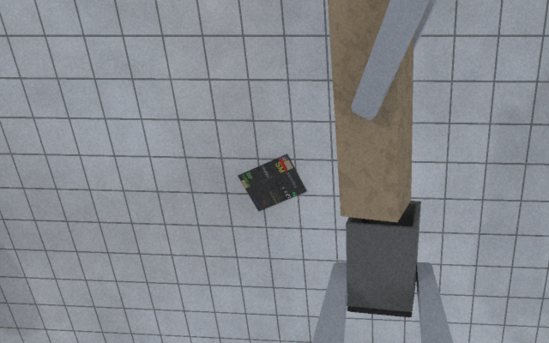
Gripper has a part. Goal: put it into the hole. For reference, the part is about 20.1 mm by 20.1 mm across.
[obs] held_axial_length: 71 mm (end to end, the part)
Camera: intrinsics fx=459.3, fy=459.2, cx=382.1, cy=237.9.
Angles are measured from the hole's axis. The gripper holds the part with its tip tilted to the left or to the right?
The tip is tilted to the right.

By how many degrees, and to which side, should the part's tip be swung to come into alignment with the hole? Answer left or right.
2 degrees, left

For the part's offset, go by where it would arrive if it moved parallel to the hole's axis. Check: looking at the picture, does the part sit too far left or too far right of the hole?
Too far left

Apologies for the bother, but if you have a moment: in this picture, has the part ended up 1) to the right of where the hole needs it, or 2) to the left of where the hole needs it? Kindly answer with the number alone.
2

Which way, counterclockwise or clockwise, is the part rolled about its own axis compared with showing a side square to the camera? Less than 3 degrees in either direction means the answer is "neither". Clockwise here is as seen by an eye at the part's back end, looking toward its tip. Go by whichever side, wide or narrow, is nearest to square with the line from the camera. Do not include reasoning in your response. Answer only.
clockwise

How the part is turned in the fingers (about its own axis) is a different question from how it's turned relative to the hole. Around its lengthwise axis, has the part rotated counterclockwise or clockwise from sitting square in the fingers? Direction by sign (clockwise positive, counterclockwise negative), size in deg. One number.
6

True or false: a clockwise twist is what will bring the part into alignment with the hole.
False

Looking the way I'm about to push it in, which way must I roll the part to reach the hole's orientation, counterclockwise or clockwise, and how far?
Counterclockwise, 9°.
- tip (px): (377, 207)
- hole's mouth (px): (385, 211)
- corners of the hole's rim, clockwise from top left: (362, 199), (416, 202), (412, 226), (352, 221)
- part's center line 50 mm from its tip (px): (374, 57)
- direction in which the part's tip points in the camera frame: [0.01, 0.89, 0.46]
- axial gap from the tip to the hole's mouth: 2 mm
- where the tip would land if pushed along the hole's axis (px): (377, 213)
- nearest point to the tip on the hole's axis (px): (385, 205)
